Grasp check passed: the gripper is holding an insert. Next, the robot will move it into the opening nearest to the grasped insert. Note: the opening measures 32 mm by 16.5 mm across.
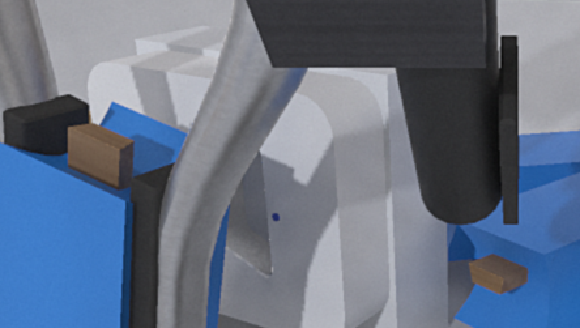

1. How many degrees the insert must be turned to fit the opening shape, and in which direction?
14° counterclockwise
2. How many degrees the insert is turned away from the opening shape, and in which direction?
14° clockwise
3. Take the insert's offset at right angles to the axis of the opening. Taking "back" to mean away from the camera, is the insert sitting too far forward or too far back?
too far forward
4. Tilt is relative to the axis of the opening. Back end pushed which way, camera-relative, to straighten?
Away from the camera.
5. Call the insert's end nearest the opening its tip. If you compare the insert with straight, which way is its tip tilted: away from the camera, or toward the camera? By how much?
Away from the camera, 5 degrees
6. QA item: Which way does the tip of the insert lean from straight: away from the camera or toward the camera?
The tip leans 5° away from the camera.
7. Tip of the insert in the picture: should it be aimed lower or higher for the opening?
lower
